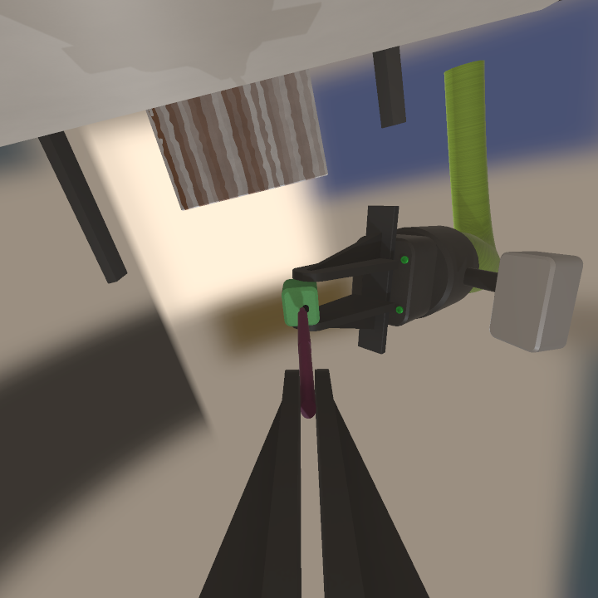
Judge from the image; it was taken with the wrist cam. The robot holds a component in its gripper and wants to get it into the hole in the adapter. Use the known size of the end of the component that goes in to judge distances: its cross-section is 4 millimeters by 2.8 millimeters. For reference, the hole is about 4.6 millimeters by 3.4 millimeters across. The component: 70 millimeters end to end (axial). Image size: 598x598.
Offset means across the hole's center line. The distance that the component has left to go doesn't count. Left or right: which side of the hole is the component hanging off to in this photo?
left
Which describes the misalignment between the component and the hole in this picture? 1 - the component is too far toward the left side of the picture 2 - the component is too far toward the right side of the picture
1
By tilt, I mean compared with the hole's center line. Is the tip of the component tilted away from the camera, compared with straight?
No
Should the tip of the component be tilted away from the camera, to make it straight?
Yes
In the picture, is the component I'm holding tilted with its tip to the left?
Yes
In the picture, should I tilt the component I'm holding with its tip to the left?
No
